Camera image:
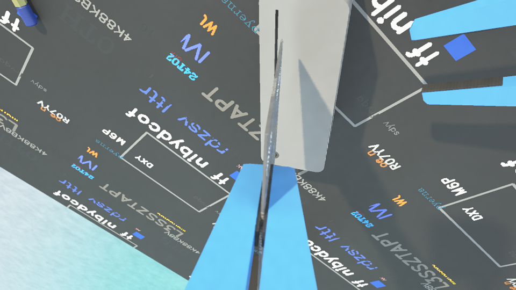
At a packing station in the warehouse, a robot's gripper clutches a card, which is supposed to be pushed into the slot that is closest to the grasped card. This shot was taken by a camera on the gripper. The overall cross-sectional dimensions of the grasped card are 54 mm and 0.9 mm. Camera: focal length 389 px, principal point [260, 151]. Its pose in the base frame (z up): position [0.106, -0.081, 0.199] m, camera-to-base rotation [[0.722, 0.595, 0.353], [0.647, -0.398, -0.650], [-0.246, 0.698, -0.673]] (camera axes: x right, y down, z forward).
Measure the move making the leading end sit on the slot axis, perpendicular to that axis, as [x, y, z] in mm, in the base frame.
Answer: [-7.5, -0.2, 0.0]
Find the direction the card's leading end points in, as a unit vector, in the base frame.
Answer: [0.07, -0.31, -0.95]
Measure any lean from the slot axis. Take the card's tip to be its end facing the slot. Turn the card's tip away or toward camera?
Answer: toward
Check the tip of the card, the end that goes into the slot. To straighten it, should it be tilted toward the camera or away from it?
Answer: Toward the camera
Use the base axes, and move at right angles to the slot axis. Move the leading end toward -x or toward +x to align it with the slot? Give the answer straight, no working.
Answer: -x
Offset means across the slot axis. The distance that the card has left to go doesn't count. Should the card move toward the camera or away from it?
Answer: toward
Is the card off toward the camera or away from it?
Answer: away
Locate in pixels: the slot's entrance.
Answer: [275, 64]
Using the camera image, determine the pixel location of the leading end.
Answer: [278, 99]
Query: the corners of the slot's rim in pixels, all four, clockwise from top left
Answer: [275, 11], [278, 12], [276, 107], [273, 107]
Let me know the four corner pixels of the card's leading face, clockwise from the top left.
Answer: [280, 42], [282, 42], [275, 149], [274, 149]
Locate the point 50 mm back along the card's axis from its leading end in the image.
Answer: [270, 156]
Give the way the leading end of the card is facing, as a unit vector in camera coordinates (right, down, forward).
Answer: [0.09, -0.50, 0.86]
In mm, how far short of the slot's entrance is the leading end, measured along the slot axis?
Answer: 20 mm
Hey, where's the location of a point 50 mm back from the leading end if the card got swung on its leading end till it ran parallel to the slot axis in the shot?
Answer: [248, 183]
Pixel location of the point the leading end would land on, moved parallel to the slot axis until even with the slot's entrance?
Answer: [287, 74]
